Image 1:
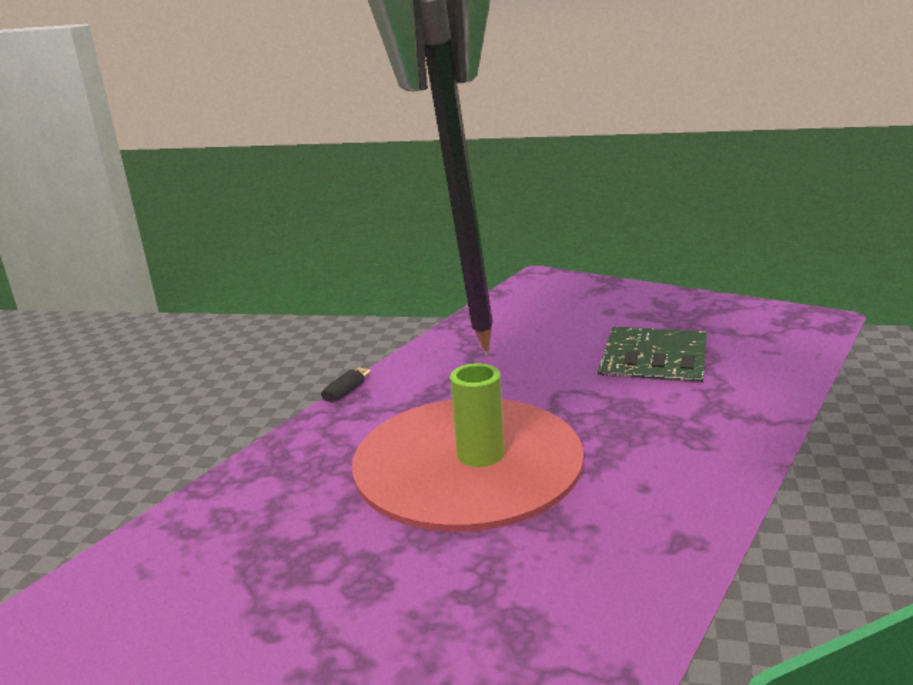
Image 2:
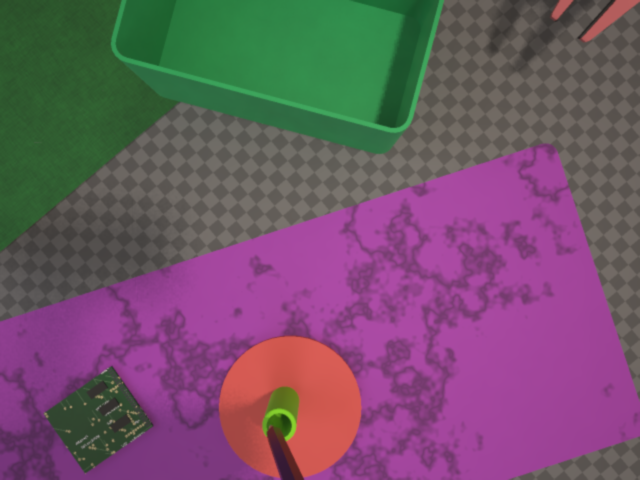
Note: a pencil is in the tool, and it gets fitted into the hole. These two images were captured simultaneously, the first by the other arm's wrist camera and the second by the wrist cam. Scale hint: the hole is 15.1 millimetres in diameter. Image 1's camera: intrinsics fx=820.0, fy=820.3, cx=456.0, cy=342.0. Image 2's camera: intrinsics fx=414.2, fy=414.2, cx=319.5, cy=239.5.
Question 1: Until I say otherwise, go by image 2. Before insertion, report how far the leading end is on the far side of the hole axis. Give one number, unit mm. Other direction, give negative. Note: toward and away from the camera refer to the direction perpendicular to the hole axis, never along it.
-2.2
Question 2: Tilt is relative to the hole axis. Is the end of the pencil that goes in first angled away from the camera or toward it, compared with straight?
away
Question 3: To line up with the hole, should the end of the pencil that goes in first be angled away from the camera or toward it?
toward
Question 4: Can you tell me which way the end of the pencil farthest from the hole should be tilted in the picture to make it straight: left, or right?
Left
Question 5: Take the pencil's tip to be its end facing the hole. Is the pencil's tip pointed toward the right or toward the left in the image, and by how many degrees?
Toward the left, 10°
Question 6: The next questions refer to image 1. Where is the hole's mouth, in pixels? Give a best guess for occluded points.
[475, 374]
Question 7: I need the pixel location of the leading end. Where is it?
[487, 356]
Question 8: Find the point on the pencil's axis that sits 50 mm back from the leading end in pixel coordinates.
[470, 253]
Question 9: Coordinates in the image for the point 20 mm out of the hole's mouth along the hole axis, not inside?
[472, 328]
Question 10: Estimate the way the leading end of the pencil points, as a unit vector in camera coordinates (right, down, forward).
[0.14, 0.76, 0.64]
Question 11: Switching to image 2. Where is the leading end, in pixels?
[270, 426]
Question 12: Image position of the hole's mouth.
[279, 425]
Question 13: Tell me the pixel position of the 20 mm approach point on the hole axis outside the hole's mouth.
[275, 442]
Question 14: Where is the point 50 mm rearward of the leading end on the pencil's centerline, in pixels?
[282, 455]
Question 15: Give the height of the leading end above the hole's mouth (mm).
7.5 mm
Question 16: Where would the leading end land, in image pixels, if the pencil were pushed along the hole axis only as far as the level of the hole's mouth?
[272, 420]
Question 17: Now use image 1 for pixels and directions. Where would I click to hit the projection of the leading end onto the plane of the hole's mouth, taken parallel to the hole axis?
[488, 373]
